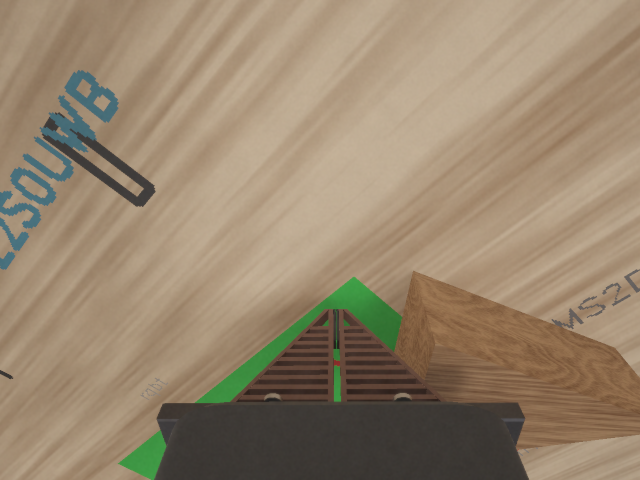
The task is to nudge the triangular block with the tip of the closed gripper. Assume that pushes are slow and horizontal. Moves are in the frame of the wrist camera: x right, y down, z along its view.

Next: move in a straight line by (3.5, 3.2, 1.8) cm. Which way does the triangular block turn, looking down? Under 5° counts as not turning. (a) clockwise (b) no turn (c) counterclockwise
c

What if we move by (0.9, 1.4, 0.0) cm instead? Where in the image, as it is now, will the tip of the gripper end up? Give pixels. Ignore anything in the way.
(358, 349)

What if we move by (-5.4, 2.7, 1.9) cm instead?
(211, 367)
